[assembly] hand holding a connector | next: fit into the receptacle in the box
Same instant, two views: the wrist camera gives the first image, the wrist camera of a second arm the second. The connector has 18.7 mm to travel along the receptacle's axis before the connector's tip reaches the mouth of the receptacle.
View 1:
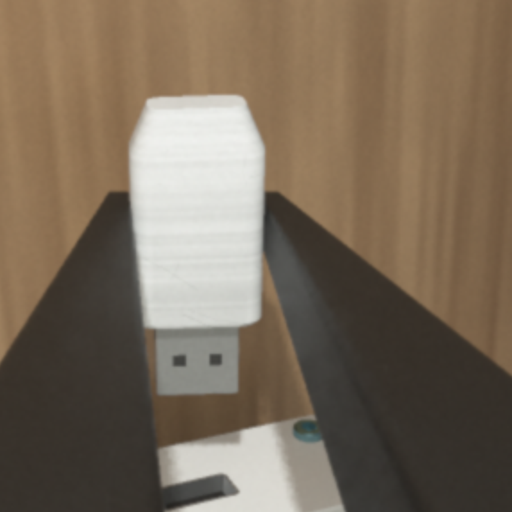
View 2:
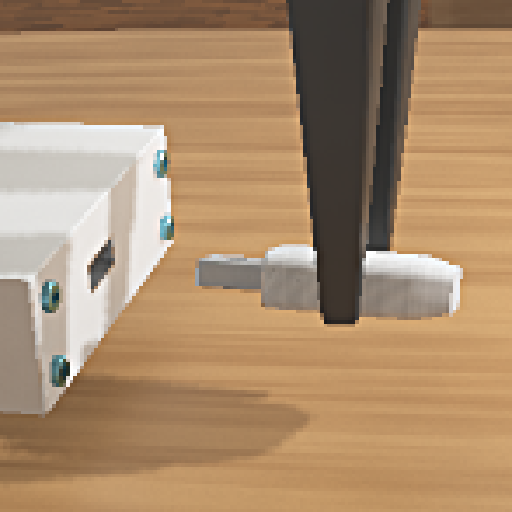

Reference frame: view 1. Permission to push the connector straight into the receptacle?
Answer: Not yet. Twist the connector 20.1 degrees counterclockwise, as seen from its rear end. Then slide it straight in.

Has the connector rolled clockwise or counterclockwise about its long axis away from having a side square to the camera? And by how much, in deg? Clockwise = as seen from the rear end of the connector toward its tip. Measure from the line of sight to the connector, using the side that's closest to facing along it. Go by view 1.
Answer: 5.3 degrees counterclockwise

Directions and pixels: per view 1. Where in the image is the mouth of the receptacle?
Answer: (194, 492)

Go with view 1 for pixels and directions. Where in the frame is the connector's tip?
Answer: (196, 387)

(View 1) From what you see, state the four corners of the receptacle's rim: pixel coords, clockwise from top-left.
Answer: (150, 491), (223, 474), (237, 492), (163, 510)

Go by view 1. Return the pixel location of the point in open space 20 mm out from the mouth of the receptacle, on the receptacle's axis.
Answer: (198, 379)

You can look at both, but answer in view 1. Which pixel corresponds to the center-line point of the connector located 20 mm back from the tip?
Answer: (196, 262)

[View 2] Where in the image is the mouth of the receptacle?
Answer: (101, 264)

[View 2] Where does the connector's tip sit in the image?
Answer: (204, 269)

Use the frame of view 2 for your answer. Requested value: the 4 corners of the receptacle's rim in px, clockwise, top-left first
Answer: (111, 236), (114, 262), (90, 292), (87, 266)

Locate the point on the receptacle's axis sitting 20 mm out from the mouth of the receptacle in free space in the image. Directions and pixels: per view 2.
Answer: (211, 270)

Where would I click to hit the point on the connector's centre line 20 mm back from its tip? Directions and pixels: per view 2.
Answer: (318, 279)

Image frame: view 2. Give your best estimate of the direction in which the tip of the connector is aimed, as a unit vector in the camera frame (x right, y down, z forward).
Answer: [-0.96, -0.08, 0.25]

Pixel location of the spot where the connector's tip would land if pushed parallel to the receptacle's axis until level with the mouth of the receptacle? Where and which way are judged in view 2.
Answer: (101, 263)

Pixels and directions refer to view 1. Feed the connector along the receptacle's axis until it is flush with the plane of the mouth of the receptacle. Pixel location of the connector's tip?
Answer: (192, 492)

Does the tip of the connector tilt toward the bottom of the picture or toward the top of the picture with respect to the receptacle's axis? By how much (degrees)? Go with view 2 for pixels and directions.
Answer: 1.4 degrees up

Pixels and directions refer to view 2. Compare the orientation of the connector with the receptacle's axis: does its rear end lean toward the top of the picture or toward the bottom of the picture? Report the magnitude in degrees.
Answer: 1.4 degrees down
